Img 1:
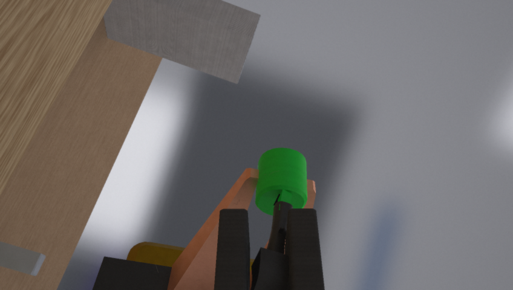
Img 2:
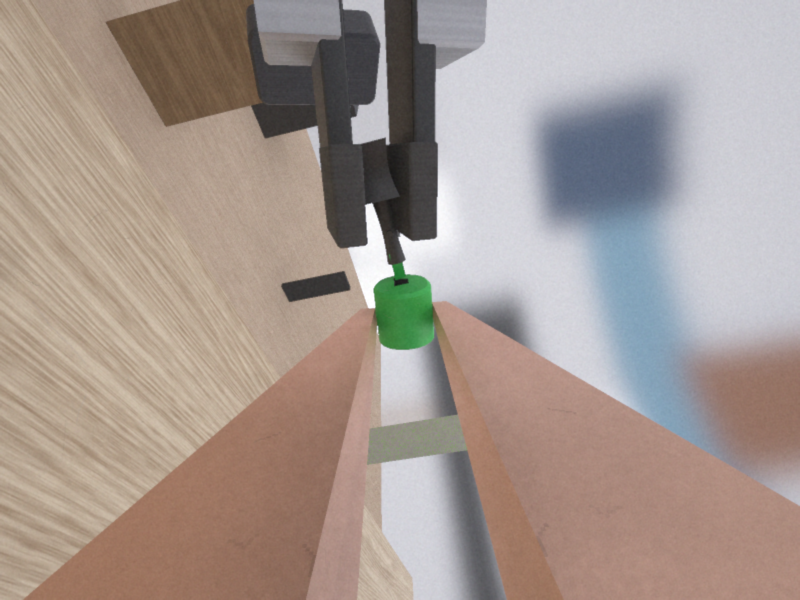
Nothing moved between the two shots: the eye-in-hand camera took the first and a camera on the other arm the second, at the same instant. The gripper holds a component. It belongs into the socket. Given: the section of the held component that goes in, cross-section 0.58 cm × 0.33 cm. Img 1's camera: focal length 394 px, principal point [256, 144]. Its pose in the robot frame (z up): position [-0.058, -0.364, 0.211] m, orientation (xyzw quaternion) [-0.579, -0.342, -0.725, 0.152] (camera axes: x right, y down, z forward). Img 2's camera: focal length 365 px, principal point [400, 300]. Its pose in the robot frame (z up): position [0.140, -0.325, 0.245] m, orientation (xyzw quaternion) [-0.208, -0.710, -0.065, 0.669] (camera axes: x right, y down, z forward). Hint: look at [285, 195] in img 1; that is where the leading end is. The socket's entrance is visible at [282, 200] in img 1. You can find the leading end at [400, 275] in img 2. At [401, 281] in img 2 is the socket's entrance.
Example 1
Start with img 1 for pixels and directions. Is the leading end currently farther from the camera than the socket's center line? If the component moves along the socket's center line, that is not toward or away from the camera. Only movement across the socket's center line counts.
no
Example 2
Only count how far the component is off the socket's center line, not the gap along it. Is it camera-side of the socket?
Yes.
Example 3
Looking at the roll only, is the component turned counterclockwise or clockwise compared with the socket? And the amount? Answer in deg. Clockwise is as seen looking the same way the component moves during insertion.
1° counterclockwise
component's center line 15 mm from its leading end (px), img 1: [277, 237]
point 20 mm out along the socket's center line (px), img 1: [281, 260]
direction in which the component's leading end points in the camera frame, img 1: [0.20, -0.72, 0.67]
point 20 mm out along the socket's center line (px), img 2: [394, 209]
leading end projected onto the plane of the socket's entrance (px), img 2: [400, 277]
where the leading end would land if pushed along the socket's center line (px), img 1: [285, 194]
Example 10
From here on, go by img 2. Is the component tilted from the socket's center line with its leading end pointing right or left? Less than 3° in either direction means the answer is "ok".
right
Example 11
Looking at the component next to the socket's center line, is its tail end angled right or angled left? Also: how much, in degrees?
8° left
